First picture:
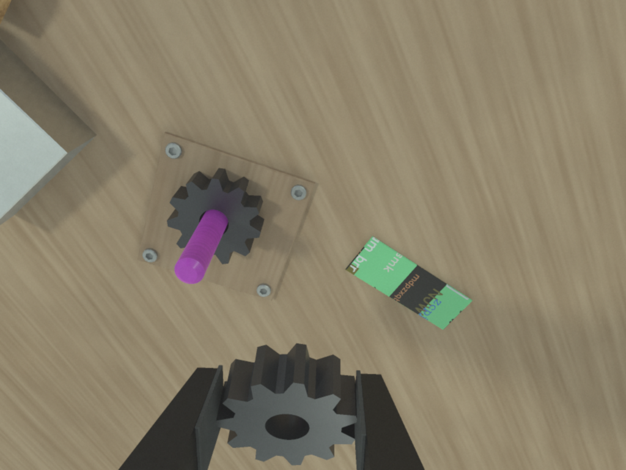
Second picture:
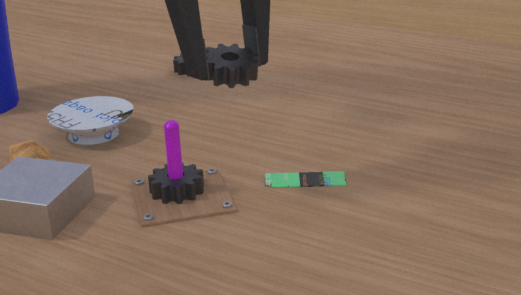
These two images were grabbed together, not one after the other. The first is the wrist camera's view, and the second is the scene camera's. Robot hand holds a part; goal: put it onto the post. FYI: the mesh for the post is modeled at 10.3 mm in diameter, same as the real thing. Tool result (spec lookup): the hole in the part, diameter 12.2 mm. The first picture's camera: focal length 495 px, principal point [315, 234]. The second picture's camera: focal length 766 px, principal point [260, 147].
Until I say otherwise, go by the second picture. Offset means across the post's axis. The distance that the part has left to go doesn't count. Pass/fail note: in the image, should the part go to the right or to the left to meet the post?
To the left

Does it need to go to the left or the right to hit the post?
left

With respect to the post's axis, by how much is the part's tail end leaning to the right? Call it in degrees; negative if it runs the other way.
+5

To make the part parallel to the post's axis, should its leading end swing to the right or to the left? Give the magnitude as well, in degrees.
right, 5°

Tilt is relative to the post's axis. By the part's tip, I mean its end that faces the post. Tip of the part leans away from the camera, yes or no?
Yes

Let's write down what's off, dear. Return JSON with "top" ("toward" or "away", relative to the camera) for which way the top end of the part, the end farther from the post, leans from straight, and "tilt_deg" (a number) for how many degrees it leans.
{"top": "toward", "tilt_deg": 9}
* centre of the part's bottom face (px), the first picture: [290, 387]
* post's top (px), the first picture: [187, 274]
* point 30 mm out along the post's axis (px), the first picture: [160, 328]
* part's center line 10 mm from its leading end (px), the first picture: [288, 417]
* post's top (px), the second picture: [171, 121]
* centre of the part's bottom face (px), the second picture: [229, 73]
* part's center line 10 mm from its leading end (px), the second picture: [229, 60]
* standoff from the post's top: 31.7 mm
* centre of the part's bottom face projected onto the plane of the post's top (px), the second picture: [231, 117]
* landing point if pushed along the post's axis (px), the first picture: [297, 322]
